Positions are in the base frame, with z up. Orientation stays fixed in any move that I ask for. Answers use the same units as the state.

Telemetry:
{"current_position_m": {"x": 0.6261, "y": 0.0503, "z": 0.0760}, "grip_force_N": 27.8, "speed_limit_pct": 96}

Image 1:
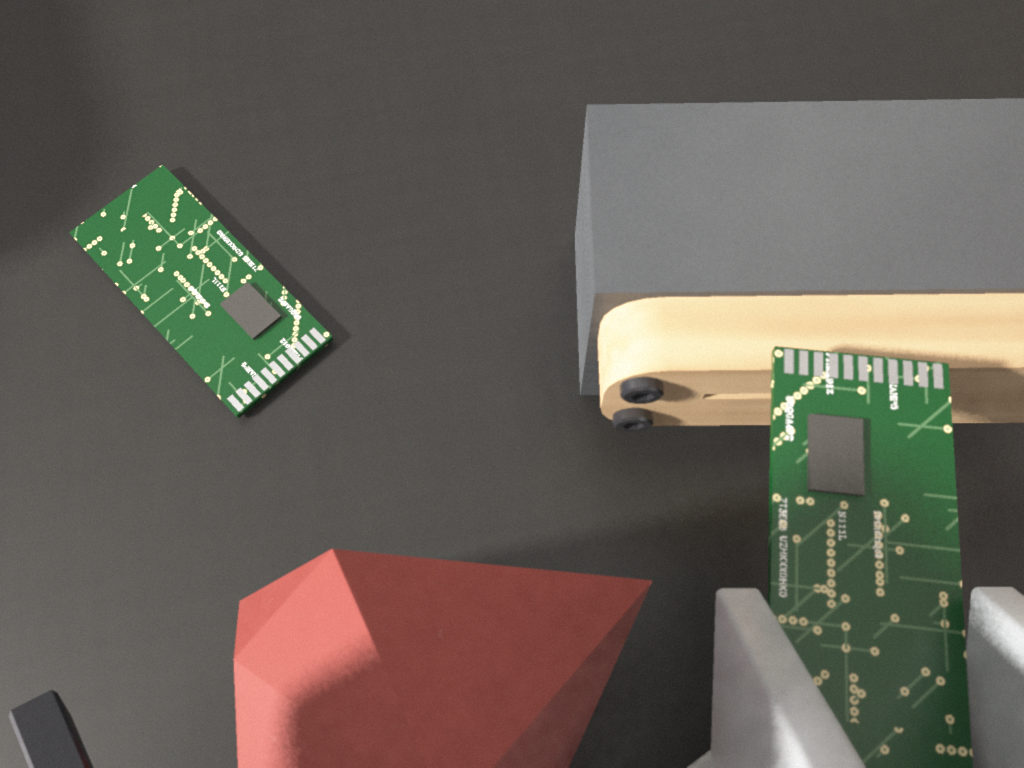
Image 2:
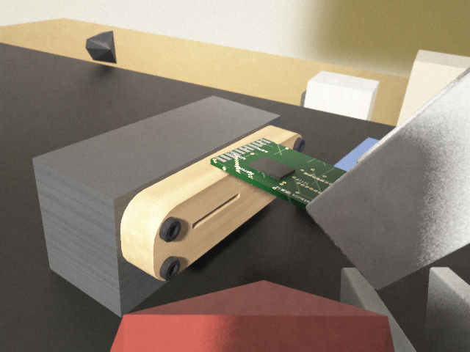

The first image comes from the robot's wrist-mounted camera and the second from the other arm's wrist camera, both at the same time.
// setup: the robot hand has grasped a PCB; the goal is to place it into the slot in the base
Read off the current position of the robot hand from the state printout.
{"x": 0.6261, "y": 0.0503, "z": 0.0760}
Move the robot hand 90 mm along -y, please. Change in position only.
{"x": 0.0000, "y": -0.0900, "z": 0.0000}
